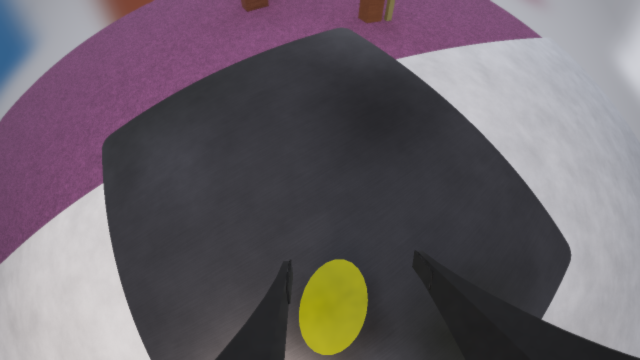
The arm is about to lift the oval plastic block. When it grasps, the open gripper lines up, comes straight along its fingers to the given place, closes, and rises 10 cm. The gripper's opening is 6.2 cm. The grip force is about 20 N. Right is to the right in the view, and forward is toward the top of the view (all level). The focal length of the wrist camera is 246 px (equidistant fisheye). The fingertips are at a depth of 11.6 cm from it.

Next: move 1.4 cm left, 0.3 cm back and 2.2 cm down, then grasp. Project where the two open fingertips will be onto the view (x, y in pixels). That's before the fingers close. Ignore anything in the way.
(272, 277) and (378, 271)

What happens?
It's held firmly, and lifts cleanly.

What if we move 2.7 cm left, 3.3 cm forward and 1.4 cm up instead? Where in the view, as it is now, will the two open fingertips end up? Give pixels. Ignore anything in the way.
(240, 194) and (363, 189)

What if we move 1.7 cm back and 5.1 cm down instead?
(299, 301) and (388, 294)

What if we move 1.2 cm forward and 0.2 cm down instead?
(293, 245) and (409, 237)

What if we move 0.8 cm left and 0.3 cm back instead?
(275, 273) and (398, 266)
